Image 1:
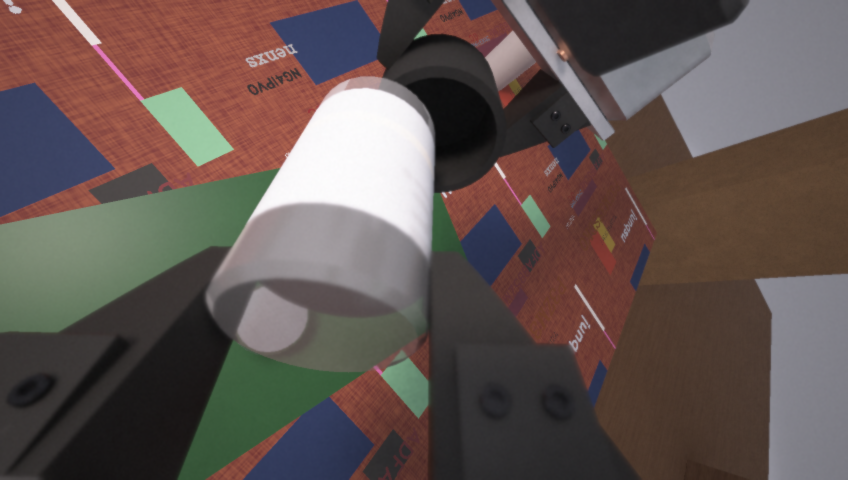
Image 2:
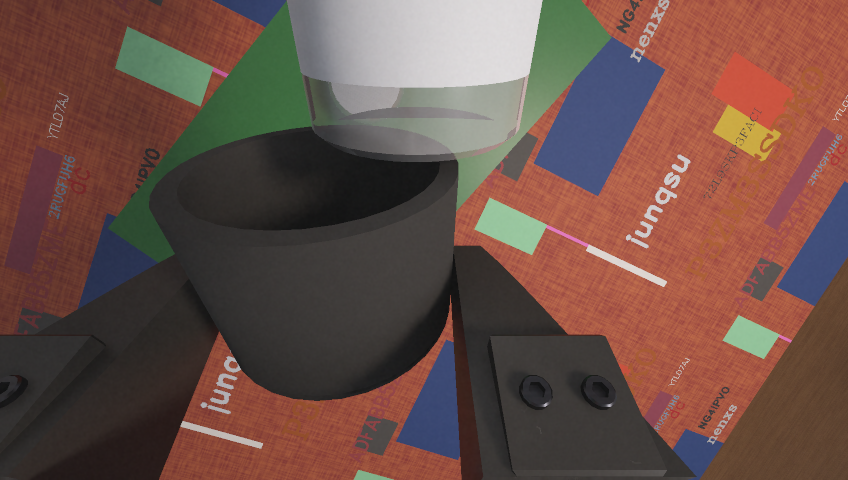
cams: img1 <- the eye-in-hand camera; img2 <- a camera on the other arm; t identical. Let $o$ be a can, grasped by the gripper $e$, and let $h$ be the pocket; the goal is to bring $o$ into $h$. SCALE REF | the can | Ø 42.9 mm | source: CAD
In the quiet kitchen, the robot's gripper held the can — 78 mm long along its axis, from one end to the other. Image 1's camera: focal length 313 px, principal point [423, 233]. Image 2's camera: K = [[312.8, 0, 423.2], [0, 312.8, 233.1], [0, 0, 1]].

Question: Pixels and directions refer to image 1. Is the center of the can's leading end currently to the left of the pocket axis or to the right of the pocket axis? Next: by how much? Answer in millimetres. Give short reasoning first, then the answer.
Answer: Leading end at [377, 135], pocket at [436, 139]
Gap along the axis ≈ 3.0 mm
Pushed straight in, it lands at [378, 131]
Its miss has a component of 58.6 px to the left
Scale that way ≈ 2.65 px/mm
Offset = 58.6 / 2.65 = 22.1 mm
So: Left, 22.1 mm
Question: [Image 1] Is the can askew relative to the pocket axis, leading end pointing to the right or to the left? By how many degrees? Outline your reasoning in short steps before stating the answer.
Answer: Leading end at [377, 135]
50 mm back along its center line: [349, 232]
If it were straight, that would be at [350, 233]
The difference has a component of 0.6 px to the left
At about 3.9 px/mm, that's 0.6 / 3.9 = 0.2 mm
Its tail end leans asin(0.2 / 50) = 0° that way
So: 0°
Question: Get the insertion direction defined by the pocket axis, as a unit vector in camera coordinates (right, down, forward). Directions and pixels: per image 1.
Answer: [0.04, -0.73, 0.68]
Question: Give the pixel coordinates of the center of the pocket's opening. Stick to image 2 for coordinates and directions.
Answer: [319, 163]
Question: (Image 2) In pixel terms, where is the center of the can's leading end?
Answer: [416, 127]
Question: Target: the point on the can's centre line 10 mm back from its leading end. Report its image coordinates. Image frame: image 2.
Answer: [416, 77]
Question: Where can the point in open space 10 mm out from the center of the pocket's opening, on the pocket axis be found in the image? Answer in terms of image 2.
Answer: [308, 107]
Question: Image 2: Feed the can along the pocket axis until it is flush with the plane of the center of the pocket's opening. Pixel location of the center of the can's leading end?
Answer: [416, 141]
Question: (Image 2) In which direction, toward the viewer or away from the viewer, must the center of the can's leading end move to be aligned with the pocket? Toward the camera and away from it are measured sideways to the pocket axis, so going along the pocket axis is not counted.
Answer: Toward
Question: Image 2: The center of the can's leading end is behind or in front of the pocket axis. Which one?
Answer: Behind
